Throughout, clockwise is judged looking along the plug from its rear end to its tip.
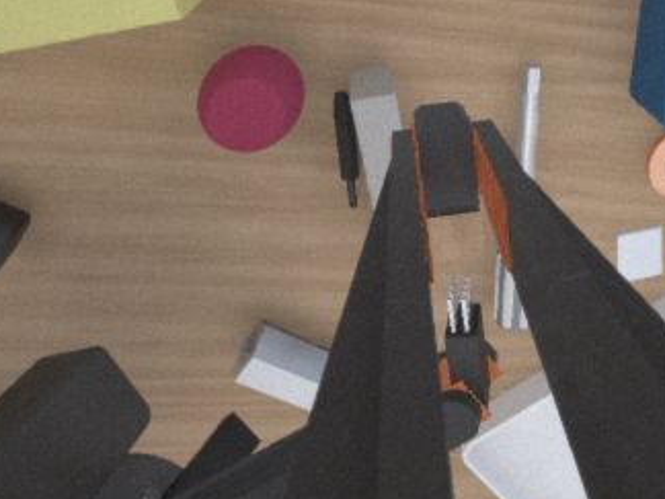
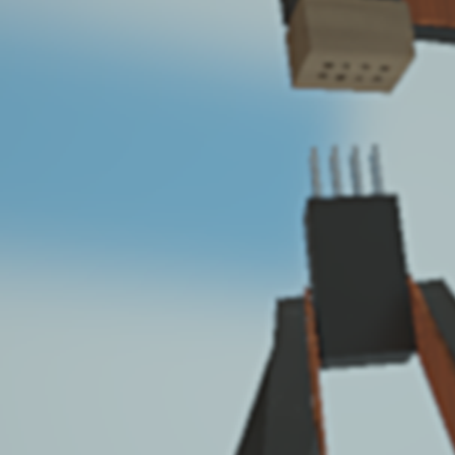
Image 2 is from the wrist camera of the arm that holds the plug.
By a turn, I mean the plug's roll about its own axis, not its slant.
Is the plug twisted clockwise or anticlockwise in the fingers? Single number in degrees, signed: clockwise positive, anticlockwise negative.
8
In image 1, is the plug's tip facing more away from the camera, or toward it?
toward
